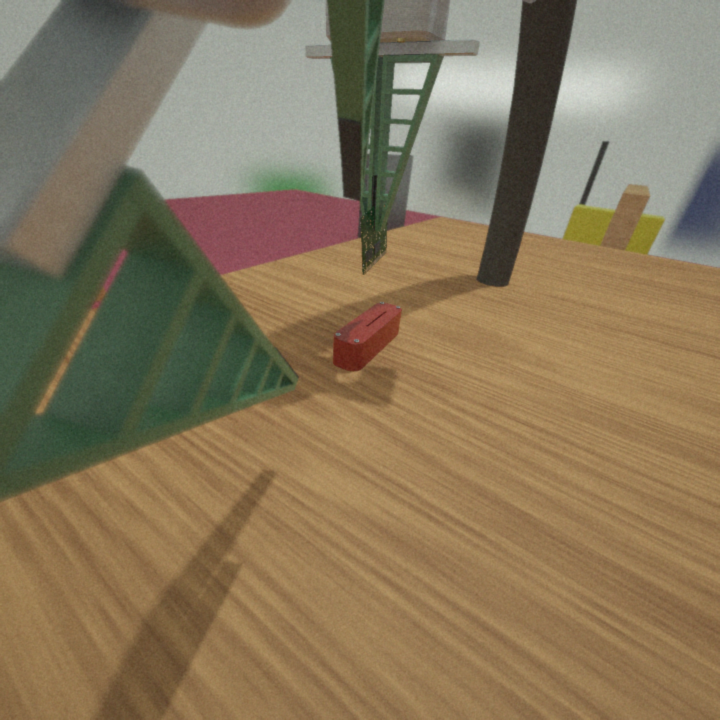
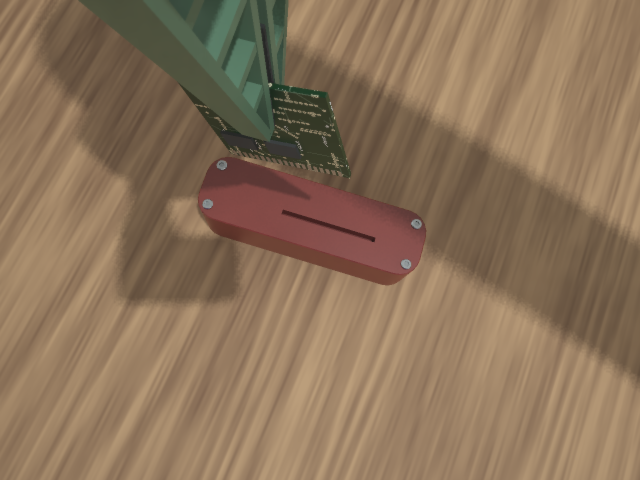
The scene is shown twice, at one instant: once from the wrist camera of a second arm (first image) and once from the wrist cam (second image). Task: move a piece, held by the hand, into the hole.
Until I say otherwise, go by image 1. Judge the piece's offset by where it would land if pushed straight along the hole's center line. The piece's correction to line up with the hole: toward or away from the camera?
Away
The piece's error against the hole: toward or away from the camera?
Toward
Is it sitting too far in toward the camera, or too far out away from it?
Too far in toward the camera
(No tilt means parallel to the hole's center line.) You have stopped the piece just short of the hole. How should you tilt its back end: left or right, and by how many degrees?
Right, 5°
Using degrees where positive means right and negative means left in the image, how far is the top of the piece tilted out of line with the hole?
-5°
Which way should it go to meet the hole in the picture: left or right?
Right
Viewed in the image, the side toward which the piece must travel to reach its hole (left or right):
Right
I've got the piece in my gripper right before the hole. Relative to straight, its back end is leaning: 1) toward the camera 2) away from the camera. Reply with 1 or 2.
1
